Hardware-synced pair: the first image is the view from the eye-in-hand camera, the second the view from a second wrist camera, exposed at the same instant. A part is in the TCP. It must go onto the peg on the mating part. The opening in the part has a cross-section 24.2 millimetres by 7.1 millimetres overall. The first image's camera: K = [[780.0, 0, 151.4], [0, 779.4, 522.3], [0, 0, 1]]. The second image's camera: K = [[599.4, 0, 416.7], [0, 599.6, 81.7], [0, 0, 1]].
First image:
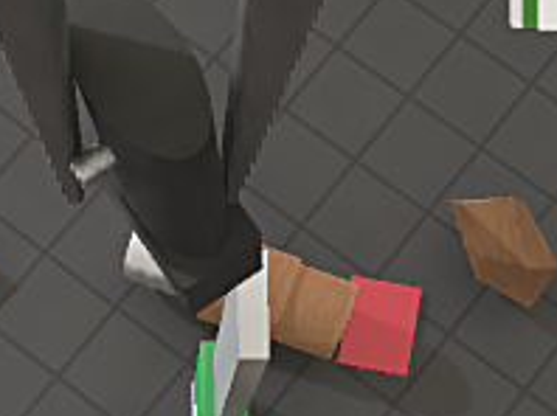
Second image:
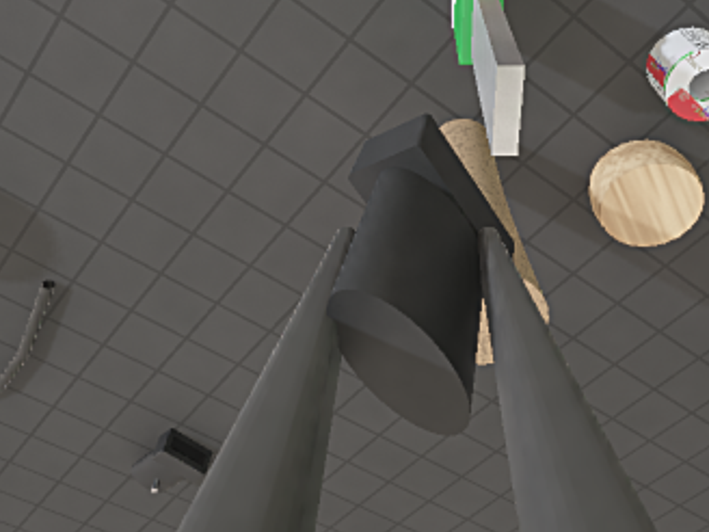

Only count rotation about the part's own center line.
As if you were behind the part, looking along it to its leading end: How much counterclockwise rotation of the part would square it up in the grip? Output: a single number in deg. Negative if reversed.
-32
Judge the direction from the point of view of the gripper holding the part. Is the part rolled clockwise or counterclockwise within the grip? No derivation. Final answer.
counterclockwise
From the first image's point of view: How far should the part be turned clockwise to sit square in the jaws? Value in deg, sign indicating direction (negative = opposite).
32
